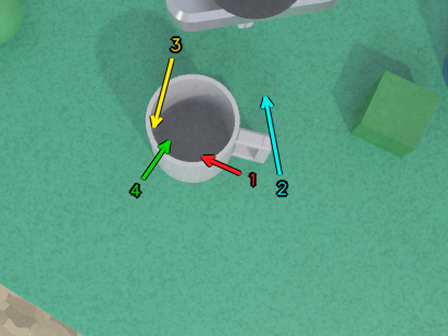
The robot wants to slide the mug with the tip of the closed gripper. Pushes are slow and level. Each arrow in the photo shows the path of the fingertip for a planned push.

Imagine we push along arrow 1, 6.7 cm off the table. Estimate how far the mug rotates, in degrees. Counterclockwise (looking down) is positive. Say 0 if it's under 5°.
-25

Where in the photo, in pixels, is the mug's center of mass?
(200, 135)

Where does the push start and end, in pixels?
From (239, 173) to (203, 157)
